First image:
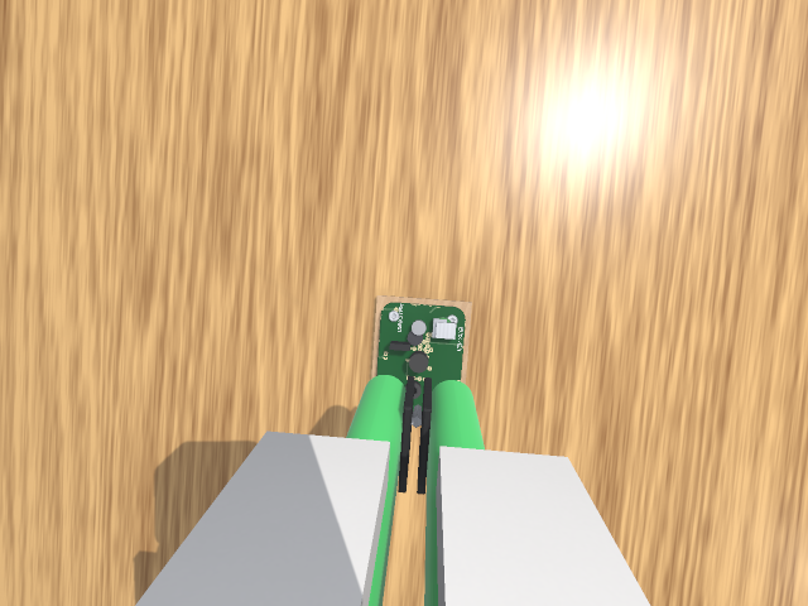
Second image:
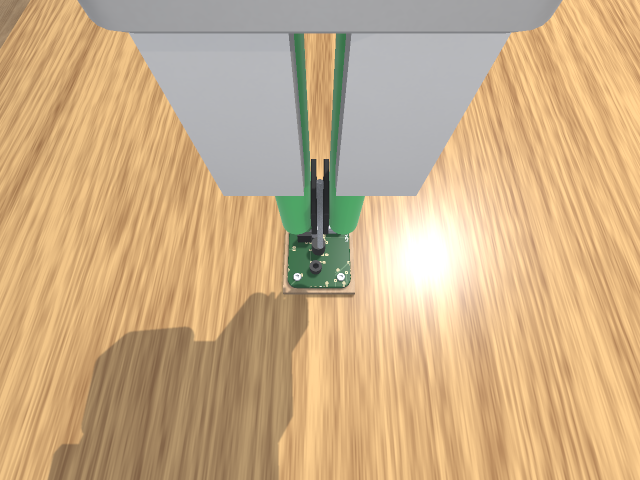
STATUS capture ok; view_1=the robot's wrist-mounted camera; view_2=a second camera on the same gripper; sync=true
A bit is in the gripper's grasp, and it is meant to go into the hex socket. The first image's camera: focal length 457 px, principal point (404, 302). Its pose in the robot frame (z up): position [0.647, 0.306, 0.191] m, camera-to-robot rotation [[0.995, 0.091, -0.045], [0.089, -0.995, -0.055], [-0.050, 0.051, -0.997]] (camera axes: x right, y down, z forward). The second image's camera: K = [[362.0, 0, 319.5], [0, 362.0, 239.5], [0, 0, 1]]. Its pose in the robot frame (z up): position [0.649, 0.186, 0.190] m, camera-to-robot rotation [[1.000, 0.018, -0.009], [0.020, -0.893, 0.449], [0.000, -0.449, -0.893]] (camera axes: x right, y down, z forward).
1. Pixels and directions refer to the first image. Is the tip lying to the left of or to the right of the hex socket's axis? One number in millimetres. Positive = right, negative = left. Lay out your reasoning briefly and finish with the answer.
Tip at (418, 408), hex socket at (413, 390)
Gap along the axis ≈ 24.1 mm
Pushed straight in, it lands at (419, 391)
Its miss has a component of 6.2 px right
Scale that way ≈ 2.51 px/mm
Offset = 6.2 / 2.51 = 2.5 mm
Final answer: 2.5
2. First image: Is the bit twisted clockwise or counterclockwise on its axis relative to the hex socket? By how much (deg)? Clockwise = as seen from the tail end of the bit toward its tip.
Can't tell exactly from this view: somewhere between 35 degrees clockwise and 5 degrees counterclockwise. A closer look or another angle would help.
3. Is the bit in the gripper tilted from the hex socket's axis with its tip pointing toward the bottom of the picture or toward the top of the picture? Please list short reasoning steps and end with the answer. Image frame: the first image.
Tip at (418, 408)
30 mm back along its center line: (416, 417)
If it were straight, that would be at (415, 439)
The difference has a component of 21.1 px toward the top of the picture
At about 3.51 px/mm, that's 21.1 / 3.51 = 6.0 mm
Its tail end leans asin(6.0 / 30) = 12° that way, so its tip points toward the bottom of the picture
Final answer: down
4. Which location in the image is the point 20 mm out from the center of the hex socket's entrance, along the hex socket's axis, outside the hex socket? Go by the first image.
(411, 404)
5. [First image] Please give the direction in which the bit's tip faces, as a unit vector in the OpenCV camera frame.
[0.04, 0.15, 0.99]
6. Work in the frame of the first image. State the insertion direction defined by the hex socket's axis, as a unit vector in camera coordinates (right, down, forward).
[0.05, -0.05, 1.00]
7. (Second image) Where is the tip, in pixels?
(320, 246)
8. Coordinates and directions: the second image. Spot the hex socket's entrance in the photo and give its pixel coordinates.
(315, 265)
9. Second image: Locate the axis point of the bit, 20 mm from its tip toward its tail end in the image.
(320, 218)
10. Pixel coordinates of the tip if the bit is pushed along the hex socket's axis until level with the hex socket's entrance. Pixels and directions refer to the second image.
(320, 266)
